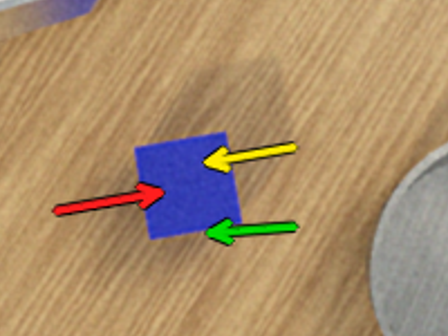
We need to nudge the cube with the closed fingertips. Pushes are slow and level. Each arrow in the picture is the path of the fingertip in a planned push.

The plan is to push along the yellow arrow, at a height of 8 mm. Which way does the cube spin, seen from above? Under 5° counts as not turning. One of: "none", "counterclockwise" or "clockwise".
counterclockwise
